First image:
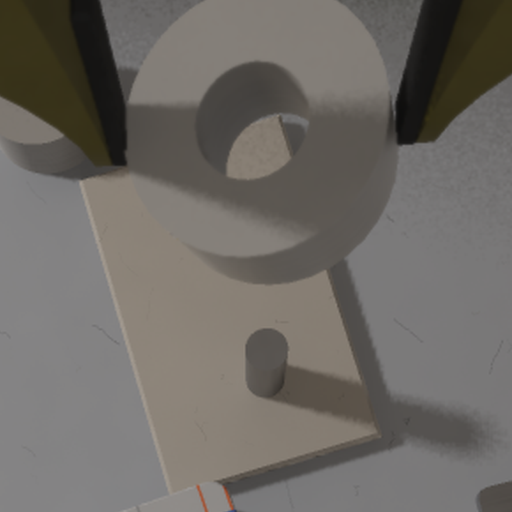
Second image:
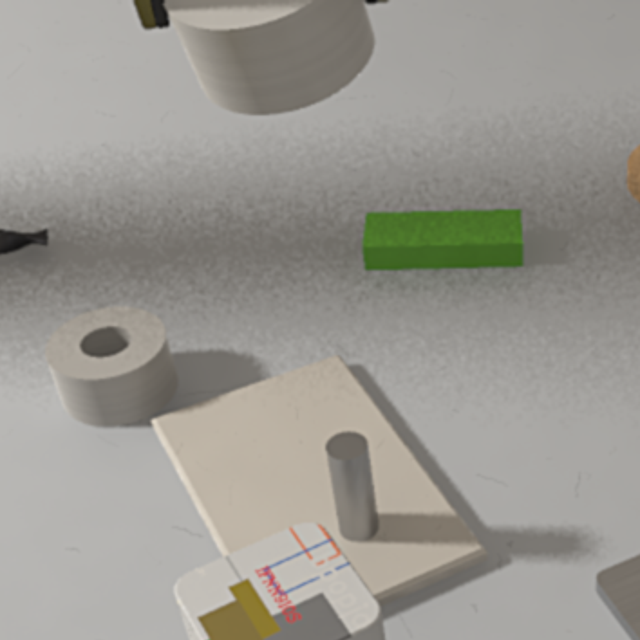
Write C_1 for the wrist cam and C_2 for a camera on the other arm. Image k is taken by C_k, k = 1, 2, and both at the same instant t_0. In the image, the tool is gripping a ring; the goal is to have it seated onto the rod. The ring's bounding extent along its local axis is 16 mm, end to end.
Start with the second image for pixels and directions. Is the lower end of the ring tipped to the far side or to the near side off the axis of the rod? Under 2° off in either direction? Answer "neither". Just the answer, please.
Far side
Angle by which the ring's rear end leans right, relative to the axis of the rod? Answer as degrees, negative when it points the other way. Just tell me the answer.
-11
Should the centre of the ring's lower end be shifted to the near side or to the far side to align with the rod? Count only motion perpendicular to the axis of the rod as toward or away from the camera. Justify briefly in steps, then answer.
The second image: lower end at (288, 58), rod at (346, 445)
The first image: lower end at (276, 165), rod at (266, 349)
Let g be the gap along the axis, d the offset away from the second image's camera, and s the offset to the right in the second image
s ≈ 0.1 mm
In the second image it looks 65.2 mm out along the axis: 0.73 g + 0.68 d = 65.2
In the first image it looks 22.7 mm out along the axis: 0.26 g + 0.96 d + 0.02 s = 22.7
Solving: g = 90.0 mm, d = -0.7 mm
=> Far side
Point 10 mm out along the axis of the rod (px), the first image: (267, 335)
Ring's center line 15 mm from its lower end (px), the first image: (253, 124)
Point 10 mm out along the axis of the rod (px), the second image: (341, 411)
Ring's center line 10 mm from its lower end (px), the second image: (268, 6)
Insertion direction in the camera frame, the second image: [-0.01, 0.73, 0.68]
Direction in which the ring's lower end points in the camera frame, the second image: [0.15, 0.60, 0.79]
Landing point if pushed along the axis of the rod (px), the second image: (347, 448)
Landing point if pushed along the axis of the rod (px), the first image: (266, 354)
